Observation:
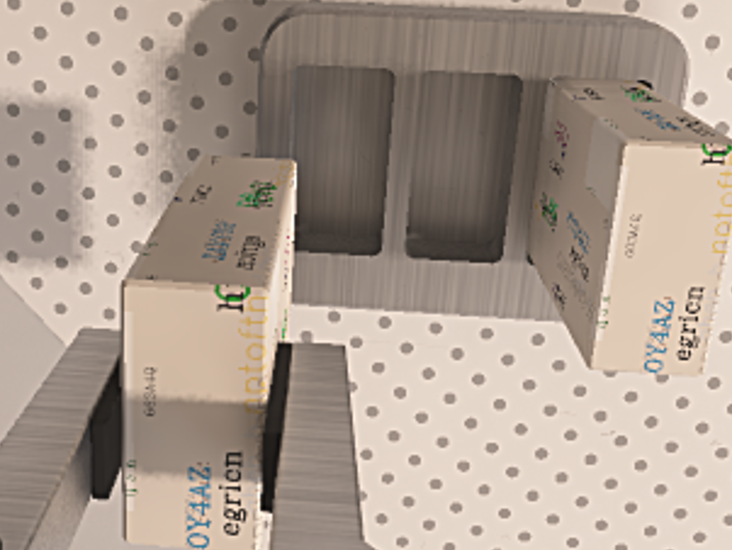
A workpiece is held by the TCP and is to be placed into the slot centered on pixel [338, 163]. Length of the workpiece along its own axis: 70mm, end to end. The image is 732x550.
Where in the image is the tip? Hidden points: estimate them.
(243, 254)
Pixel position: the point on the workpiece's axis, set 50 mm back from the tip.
(211, 360)
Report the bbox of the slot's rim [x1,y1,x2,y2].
[285, 63, 395, 256]
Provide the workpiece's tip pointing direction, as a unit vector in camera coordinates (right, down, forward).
[0.09, -0.30, 0.95]
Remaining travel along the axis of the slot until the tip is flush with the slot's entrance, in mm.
Unclear when looking along the axis: probably 20 to 43 mm. A look from the side would settle it.
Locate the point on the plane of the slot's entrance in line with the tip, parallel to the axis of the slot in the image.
(254, 215)
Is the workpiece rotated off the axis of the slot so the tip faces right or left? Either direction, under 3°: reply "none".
none
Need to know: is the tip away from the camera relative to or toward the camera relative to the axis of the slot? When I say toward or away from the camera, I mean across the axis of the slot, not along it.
away
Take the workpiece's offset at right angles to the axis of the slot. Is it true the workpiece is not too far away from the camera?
No
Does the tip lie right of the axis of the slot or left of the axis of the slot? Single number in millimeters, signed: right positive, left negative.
-17.3
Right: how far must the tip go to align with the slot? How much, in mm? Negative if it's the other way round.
+17.3
